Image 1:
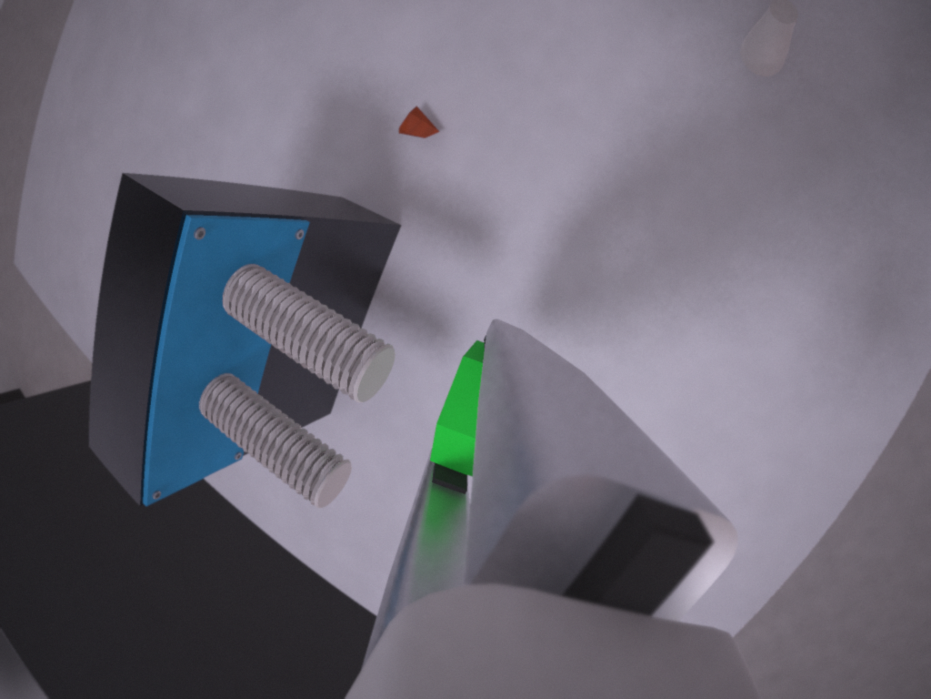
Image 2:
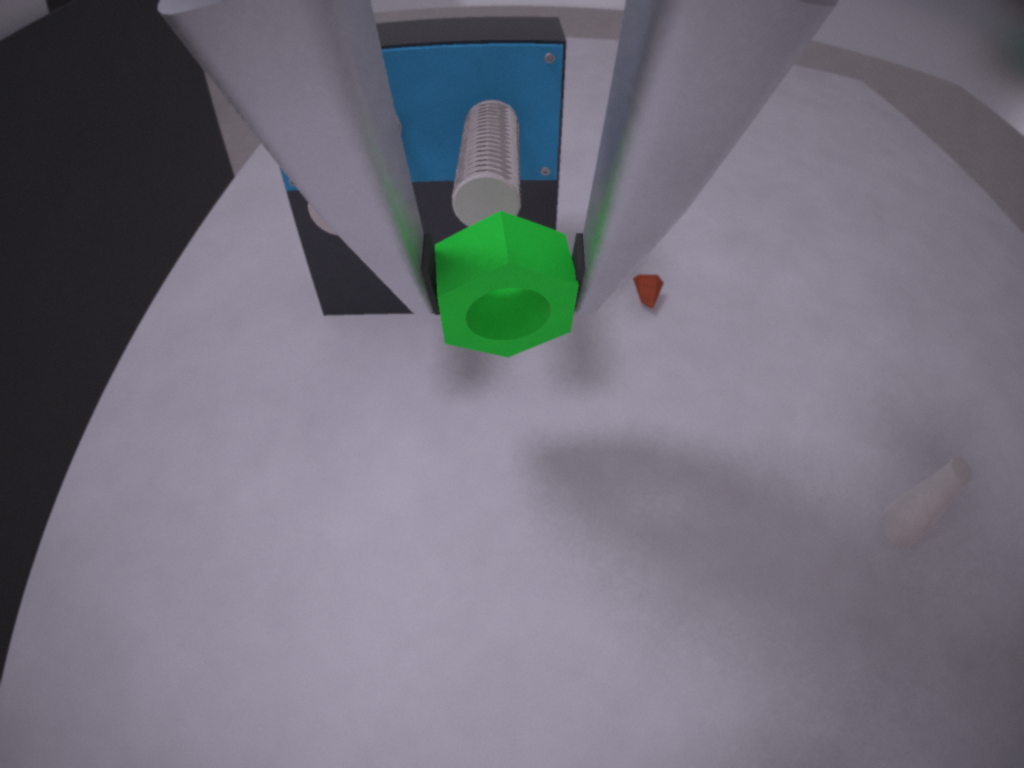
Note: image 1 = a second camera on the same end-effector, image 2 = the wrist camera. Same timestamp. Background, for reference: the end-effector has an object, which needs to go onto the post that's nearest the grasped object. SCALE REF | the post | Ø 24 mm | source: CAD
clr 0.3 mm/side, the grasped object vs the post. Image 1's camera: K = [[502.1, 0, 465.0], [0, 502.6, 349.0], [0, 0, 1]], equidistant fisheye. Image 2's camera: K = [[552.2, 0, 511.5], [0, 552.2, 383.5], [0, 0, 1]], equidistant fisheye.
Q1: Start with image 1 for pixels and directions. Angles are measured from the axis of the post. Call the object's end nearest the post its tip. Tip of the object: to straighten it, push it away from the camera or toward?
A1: Away
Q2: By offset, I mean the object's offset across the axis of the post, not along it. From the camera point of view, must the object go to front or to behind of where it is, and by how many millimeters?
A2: To front, 2 mm
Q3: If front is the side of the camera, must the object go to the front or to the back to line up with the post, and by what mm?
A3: To the front, 2 mm.
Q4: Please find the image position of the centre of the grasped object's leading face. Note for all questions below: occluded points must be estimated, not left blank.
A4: (453, 399)
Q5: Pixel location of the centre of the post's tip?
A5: (376, 375)
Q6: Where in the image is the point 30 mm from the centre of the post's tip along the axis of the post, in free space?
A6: (448, 419)
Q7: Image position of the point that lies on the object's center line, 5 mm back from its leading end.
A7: (467, 404)
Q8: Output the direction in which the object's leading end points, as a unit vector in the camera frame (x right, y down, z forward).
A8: [-0.93, -0.34, 0.12]
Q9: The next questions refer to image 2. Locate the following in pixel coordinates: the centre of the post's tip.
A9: (486, 204)
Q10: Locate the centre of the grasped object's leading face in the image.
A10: (500, 263)
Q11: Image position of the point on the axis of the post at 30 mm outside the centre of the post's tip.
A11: (482, 257)
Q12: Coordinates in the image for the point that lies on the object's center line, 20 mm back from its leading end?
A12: (508, 314)
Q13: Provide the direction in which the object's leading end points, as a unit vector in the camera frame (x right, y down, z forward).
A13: [-0.12, -0.86, 0.50]
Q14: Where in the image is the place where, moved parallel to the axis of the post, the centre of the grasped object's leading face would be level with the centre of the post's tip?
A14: (501, 214)
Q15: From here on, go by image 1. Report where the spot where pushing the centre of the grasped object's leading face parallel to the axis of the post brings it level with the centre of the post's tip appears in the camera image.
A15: (388, 359)
